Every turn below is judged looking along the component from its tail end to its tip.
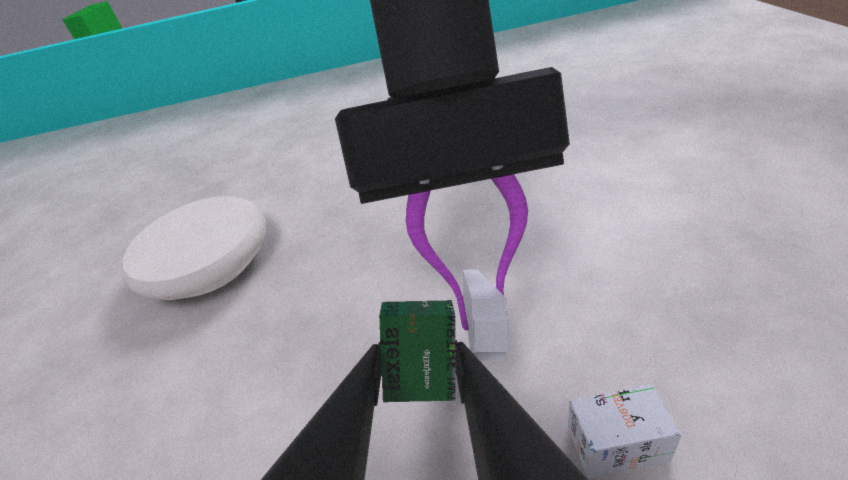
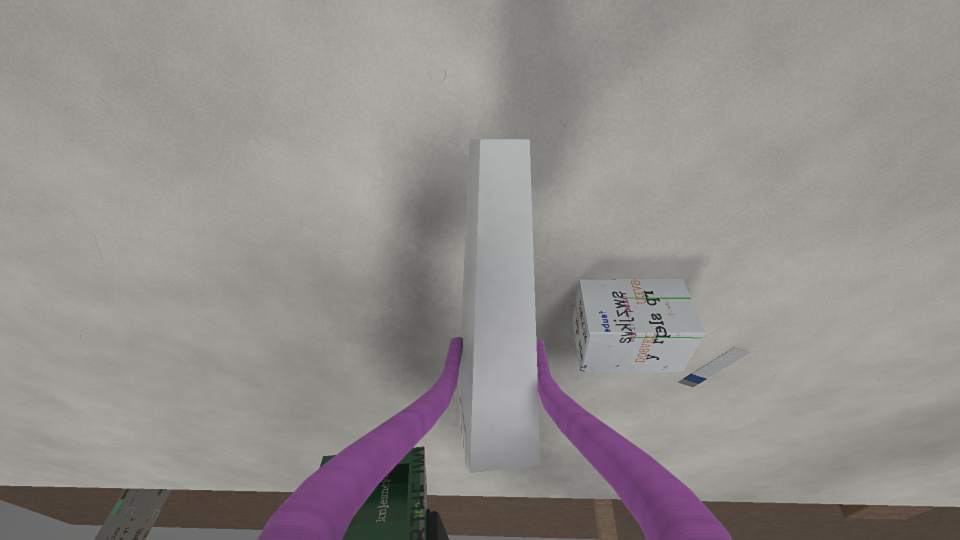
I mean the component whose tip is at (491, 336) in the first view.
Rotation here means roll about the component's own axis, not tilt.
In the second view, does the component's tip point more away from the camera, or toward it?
Away
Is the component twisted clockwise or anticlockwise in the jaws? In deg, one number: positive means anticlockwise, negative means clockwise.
10.1
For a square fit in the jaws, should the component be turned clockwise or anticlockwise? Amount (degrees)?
Clockwise, 10.1°
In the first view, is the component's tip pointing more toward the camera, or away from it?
Toward
